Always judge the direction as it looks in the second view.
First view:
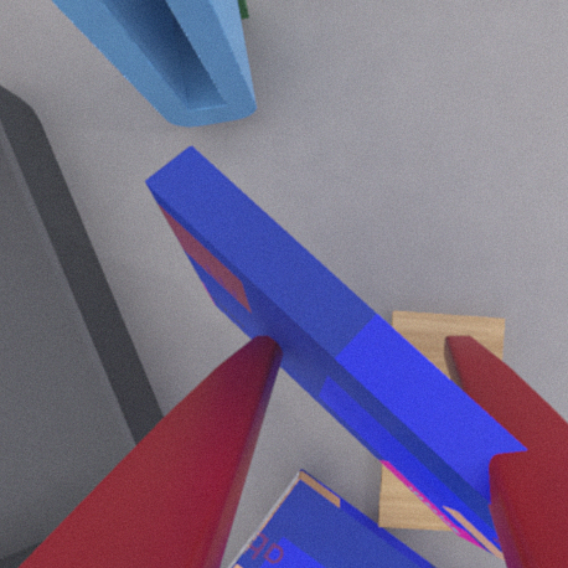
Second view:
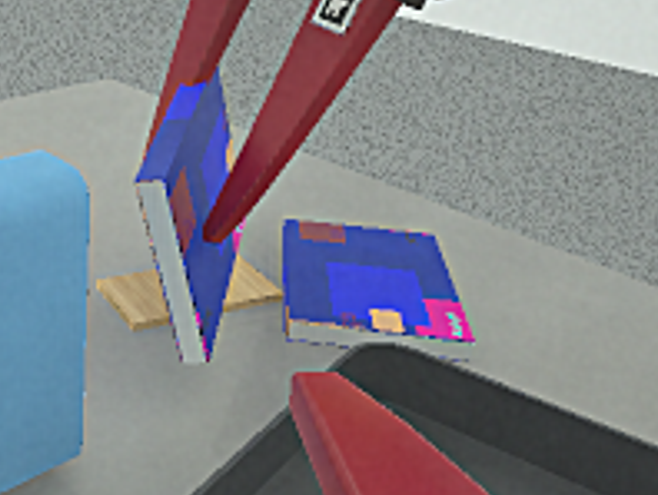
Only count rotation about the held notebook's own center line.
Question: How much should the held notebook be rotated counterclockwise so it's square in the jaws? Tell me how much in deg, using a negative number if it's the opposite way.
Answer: -11

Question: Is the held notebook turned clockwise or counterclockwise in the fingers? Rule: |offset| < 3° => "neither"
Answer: counterclockwise
